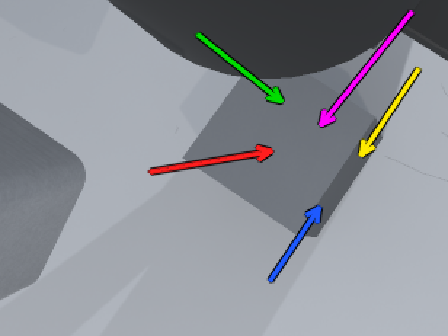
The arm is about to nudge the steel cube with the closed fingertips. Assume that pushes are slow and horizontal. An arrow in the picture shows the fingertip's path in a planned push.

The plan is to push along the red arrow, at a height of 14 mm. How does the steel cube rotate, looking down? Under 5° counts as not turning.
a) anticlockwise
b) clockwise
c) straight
c

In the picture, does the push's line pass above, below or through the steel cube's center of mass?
Through it

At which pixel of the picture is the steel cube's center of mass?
(291, 146)

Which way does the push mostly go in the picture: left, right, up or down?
right
